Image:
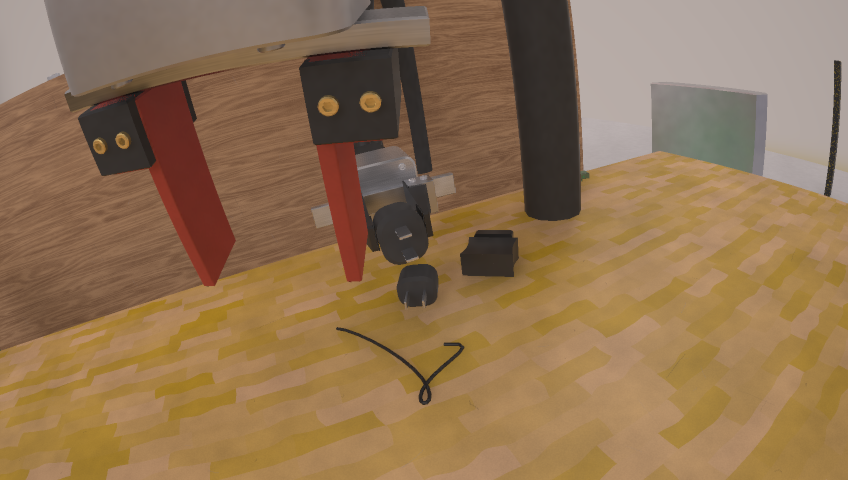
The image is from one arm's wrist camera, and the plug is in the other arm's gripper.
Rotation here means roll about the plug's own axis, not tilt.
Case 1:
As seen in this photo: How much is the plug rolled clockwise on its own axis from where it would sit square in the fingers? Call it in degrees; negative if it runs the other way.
-4

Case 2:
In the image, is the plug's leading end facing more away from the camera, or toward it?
Toward
